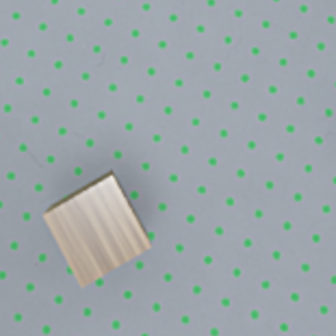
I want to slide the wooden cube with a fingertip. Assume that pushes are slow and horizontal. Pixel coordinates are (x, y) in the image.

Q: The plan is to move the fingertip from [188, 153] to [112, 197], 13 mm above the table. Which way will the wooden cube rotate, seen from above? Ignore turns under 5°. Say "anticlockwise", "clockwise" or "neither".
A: anticlockwise
